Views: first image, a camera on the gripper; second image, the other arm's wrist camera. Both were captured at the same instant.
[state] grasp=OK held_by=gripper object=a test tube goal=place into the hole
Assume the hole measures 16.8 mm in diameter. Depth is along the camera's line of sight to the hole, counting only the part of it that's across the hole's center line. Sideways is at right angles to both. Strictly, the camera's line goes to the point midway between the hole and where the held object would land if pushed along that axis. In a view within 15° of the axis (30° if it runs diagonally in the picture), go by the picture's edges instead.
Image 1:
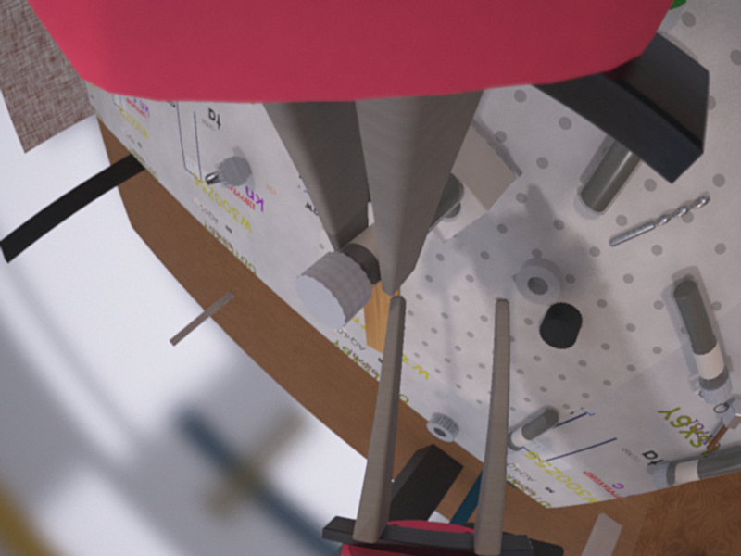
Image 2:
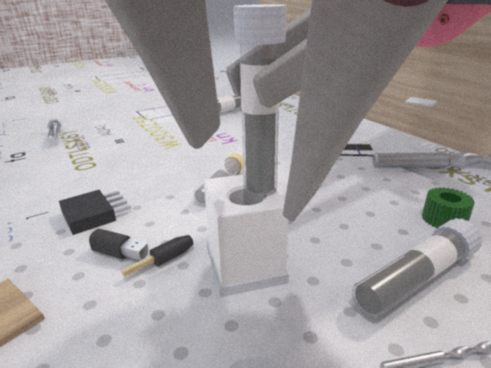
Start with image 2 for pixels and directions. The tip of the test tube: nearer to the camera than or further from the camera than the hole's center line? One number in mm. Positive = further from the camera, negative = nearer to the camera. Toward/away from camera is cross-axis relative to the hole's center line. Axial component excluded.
+5.4

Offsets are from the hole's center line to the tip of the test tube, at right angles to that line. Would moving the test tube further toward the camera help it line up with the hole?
Yes

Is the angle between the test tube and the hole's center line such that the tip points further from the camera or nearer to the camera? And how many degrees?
0°

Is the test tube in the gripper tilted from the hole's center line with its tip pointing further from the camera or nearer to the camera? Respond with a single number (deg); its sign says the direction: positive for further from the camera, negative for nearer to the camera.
0

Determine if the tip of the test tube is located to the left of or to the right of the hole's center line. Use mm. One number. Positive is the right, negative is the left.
+6.7
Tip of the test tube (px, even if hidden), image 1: [447, 188]
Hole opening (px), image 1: [442, 203]
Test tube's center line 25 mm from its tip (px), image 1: [417, 214]
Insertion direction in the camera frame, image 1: [0.60, -0.57, 0.56]
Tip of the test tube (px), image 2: [260, 188]
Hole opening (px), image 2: [246, 194]
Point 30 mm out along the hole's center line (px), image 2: [245, 135]
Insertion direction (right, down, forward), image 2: [0.02, 0.88, 0.47]
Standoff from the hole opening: 0.2 mm
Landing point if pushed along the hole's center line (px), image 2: [260, 189]
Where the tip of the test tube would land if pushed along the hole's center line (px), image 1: [447, 188]
